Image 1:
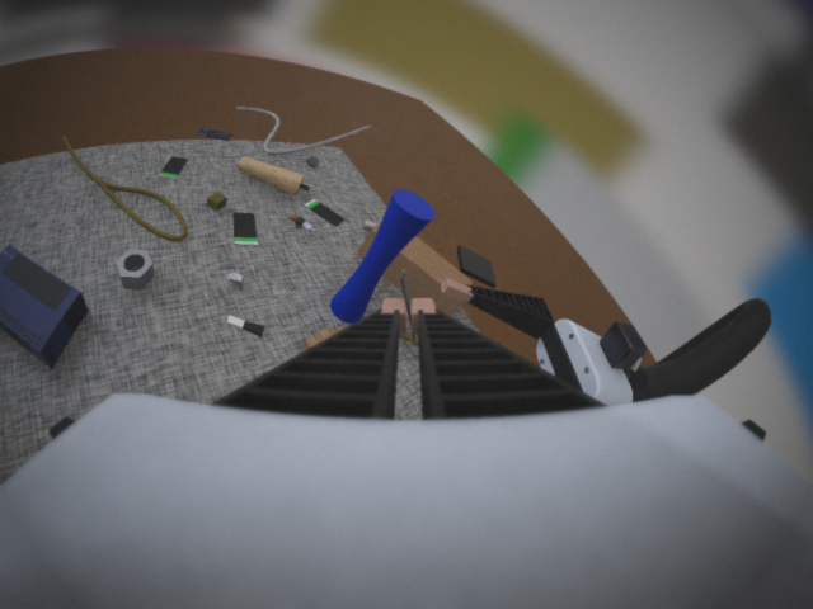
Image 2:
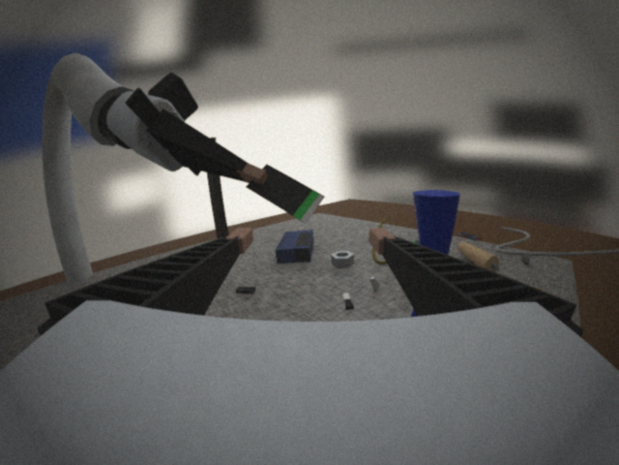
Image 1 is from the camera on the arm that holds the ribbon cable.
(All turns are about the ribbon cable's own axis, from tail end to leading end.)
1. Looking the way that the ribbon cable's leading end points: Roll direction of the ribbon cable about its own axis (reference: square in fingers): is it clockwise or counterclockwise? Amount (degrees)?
12° counterclockwise

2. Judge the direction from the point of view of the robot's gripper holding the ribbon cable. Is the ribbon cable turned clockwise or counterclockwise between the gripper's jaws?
Counterclockwise
